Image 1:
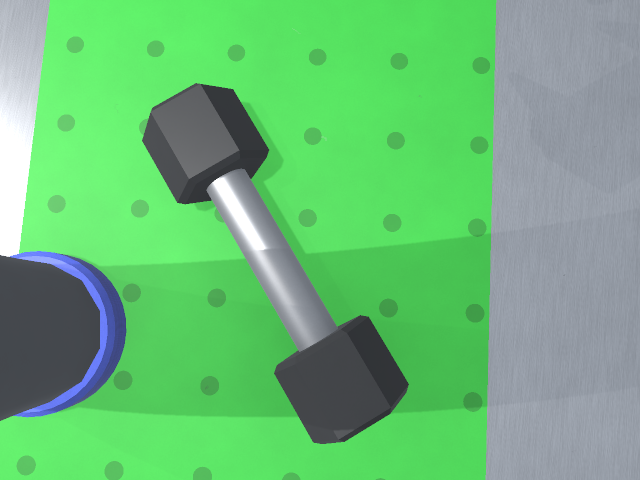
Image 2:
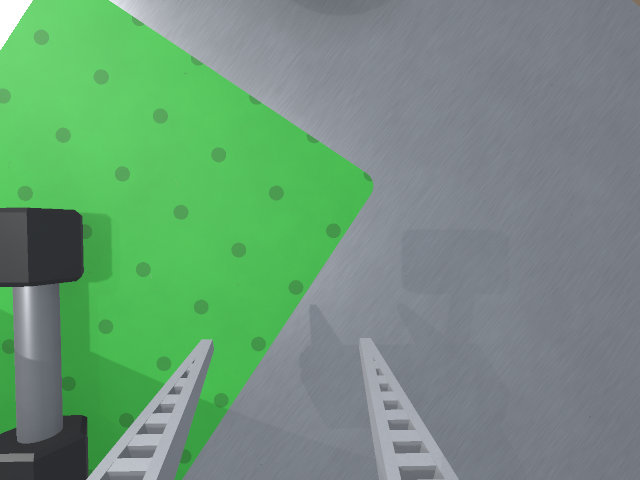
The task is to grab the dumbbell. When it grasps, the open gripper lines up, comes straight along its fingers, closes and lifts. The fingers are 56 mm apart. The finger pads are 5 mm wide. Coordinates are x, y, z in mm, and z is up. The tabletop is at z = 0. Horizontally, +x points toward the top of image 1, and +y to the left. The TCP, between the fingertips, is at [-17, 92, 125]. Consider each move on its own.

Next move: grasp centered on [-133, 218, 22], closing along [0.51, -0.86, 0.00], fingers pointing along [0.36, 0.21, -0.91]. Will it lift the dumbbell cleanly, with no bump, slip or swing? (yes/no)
yes

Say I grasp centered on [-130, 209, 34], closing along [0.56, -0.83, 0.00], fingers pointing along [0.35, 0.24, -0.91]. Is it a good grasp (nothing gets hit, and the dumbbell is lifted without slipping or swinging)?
No.

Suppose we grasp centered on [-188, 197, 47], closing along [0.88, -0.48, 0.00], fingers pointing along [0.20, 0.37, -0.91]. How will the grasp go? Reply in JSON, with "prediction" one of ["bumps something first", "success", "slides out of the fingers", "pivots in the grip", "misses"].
{"prediction": "slides out of the fingers"}

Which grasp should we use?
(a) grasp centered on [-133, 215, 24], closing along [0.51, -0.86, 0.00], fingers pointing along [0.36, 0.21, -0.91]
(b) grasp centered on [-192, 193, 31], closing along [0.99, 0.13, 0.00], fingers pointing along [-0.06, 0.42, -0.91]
(a)
